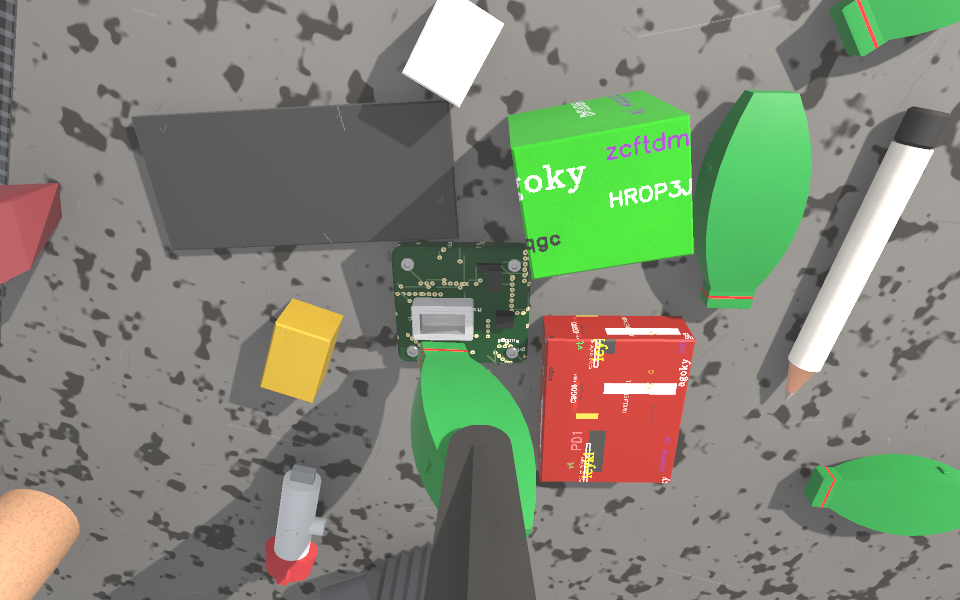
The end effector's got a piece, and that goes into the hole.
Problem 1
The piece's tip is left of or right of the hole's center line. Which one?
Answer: Right
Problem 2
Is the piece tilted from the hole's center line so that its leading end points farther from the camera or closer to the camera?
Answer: Closer
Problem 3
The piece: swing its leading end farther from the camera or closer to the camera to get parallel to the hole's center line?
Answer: Farther
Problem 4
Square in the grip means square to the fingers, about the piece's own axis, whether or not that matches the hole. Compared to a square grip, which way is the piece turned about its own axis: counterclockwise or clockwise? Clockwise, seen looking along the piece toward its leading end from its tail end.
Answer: Clockwise
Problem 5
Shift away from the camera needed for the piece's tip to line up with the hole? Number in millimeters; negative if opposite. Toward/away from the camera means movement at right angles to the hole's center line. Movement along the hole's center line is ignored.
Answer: -4
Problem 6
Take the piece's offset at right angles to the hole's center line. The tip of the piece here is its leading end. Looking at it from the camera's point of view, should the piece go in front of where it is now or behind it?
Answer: front
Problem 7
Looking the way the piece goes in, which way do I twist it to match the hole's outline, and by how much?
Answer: Counterclockwise, 15°
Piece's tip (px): (440, 350)
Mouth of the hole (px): (442, 324)
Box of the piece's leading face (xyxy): [417, 341, 463, 358]
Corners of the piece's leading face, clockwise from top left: (422, 341), (463, 343), (457, 358), (417, 357)
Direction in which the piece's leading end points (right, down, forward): [-0.27, -0.58, 0.77]
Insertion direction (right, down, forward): [0.03, -0.44, 0.90]
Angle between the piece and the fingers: 19°
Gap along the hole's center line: 10 mm
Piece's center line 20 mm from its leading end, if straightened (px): (434, 386)
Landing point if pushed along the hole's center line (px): (443, 334)
